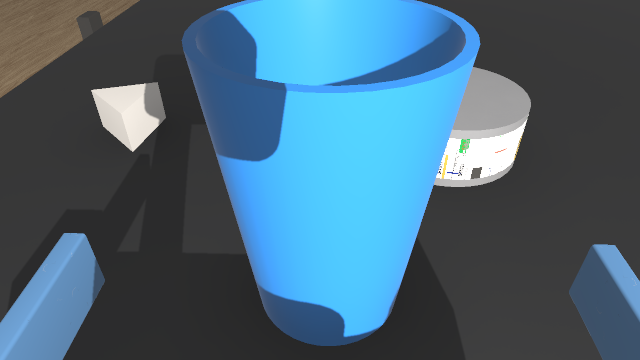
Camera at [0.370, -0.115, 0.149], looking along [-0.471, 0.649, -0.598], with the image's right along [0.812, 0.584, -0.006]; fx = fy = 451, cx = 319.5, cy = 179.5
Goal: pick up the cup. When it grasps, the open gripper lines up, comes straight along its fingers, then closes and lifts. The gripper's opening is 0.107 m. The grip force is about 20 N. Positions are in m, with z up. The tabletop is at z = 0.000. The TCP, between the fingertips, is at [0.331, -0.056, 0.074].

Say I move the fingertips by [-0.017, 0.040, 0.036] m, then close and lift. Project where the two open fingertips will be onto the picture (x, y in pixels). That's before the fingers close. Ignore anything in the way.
[158, 33] and [585, 36]

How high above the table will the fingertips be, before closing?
0.110 m

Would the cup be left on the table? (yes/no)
no
